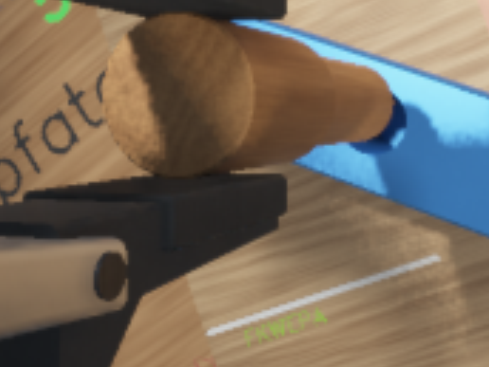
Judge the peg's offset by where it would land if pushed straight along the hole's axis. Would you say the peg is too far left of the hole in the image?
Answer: No
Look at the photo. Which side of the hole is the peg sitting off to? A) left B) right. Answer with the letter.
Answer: B
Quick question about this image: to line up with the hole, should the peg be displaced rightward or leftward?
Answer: It should be displaced leftward.
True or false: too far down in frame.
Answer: False
